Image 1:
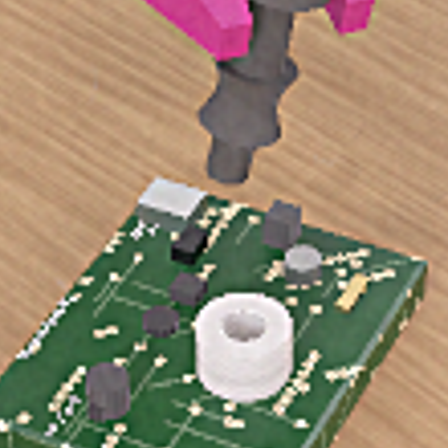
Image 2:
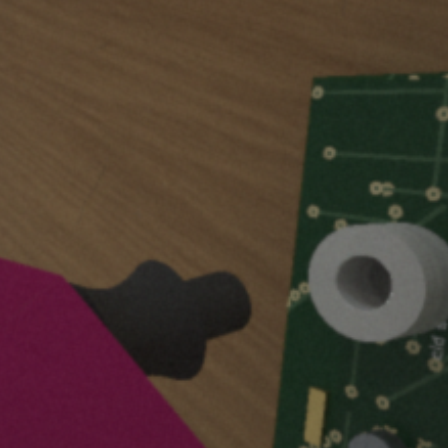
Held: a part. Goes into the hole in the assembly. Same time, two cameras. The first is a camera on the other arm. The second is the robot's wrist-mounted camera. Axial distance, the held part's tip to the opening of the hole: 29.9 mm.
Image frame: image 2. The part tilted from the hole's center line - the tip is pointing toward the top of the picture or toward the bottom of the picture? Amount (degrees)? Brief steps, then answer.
Tip at [230, 299]
10 mm back along its center line: [152, 323]
If it were straight, that would be at [163, 308]
The difference has a component of 13.6 px toward the bottom of the picture
At about 10.17 px/mm, that's 13.6 / 10.17 = 1.3 mm
Its back end leans asin(1.3 / 10) = 7° that way, so its tip points toward the top of the picture
Final answer: up, 7 degrees
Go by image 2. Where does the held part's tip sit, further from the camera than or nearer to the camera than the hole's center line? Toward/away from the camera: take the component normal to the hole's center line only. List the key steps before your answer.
Image 2: tip at [230, 299], hole at [362, 283]
Image 1: tip at [226, 173], hole at [243, 325]
Let g be the gap along the axis, d the offset away from image 2's camera, and s the offset downward in image 2
s ≈ -0.1 mm
In image 2 it looks 12.5 mm out along the axis: 0.5 g + 0.87 d = 12.5
In image 1 it looks 22.1 mm out along the axis: 0.74 g - 0.07 d + 0.67 s = 22.1
Solving: g = 29.7 mm, d = -2.7 mm
Final answer: nearer
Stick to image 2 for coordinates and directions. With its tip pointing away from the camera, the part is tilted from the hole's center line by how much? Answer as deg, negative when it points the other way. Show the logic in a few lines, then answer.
If it were straight, the part would be seen about 39° from end-on
It's seen about 52° from end-on
Its back end leans 52 - 39 = 13° further from the camera, so its tip points nearer to the camera
Final answer: -13
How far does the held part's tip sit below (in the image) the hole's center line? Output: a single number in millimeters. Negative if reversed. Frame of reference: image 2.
-0.1
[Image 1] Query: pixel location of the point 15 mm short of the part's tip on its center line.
[250, 83]
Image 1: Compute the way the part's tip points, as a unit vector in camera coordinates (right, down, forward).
[-0.22, 0.68, 0.70]
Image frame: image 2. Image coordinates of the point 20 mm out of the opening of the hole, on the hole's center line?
[267, 295]
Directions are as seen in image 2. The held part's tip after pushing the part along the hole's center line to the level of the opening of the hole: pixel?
[382, 279]
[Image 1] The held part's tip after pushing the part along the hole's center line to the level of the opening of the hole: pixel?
[227, 324]
